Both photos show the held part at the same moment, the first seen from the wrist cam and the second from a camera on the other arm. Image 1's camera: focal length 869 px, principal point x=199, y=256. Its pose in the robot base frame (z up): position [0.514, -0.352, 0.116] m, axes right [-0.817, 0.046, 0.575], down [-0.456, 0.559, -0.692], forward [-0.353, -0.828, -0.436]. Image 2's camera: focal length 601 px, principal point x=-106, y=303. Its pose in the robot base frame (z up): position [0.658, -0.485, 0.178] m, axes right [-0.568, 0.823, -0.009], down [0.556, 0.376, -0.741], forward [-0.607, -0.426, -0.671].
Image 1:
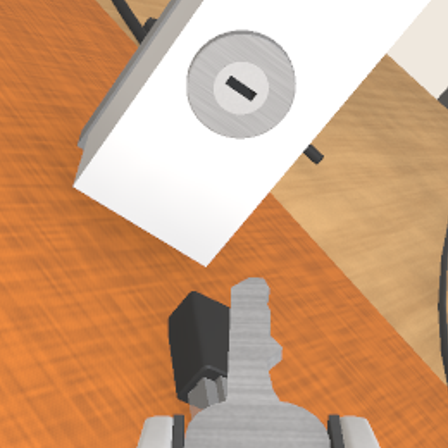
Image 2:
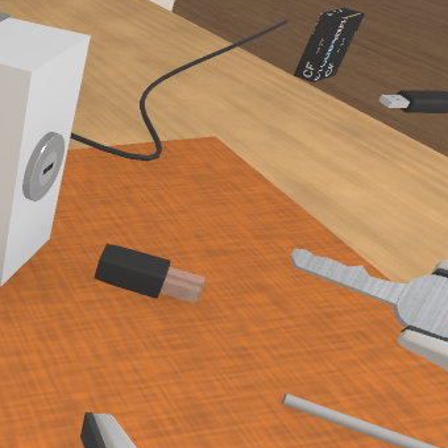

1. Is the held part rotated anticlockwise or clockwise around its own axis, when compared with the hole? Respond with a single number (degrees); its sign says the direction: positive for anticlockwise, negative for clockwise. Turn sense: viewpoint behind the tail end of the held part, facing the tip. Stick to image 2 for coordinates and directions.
36
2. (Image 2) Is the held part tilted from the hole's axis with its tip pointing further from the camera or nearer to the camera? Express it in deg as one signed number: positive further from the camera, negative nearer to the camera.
1
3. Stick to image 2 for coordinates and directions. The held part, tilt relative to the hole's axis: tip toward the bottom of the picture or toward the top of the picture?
Up
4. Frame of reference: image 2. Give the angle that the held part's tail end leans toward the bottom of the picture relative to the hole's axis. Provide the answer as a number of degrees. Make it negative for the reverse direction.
2
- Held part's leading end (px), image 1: x=255, y=283
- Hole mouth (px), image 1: x=241, y=88
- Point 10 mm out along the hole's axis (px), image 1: x=242, y=103
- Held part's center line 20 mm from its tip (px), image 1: x=256, y=358
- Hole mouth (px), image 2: x=48, y=168
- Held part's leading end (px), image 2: x=292, y=252
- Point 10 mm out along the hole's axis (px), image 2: x=70, y=176
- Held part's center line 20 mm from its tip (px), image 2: x=360, y=278
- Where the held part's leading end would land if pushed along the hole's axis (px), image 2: x=48, y=168
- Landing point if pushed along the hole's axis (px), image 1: x=241, y=88
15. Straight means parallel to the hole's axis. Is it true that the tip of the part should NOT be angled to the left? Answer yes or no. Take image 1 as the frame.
no
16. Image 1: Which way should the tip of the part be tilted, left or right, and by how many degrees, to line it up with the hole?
Left, 2 degrees
